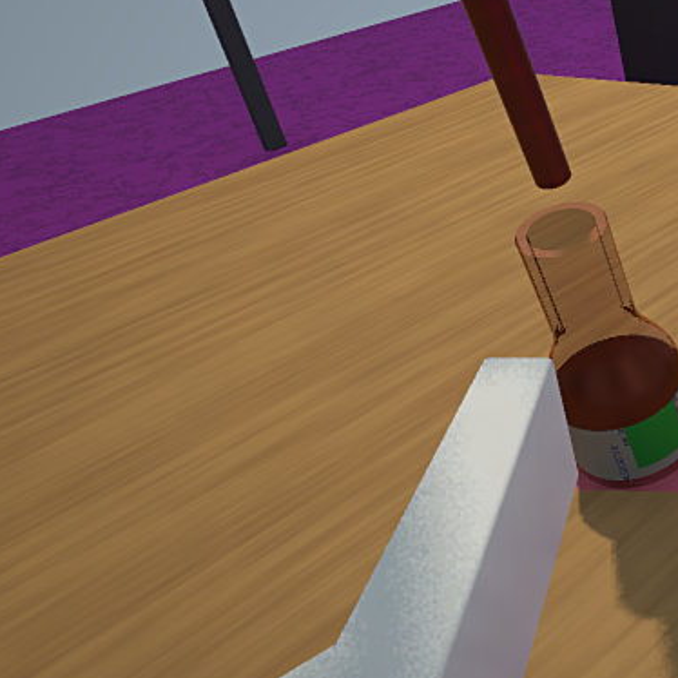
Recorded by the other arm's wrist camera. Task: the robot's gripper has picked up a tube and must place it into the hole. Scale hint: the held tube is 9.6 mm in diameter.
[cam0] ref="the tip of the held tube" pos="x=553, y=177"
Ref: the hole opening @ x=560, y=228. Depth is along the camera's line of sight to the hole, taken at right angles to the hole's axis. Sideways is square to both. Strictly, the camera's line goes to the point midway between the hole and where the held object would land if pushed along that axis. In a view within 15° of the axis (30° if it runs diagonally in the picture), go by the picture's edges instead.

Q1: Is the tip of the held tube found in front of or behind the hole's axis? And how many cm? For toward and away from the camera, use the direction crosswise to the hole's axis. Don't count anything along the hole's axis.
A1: Behind, 0.8 cm
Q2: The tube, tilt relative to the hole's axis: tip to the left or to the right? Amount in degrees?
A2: Right, 1°
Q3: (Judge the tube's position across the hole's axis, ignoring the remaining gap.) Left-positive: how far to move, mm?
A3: 3 mm
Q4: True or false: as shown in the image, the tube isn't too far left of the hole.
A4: True
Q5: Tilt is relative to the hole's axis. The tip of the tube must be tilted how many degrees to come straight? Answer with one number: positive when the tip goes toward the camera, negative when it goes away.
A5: +5°
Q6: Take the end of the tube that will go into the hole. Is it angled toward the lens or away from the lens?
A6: Away from the lens
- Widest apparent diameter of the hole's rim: 71 px
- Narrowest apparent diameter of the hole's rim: 38 px
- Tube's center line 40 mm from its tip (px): x=496, y=29
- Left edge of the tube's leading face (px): x=535, y=183
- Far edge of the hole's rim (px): x=554, y=211
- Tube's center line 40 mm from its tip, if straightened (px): x=498, y=22
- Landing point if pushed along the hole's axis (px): x=565, y=211
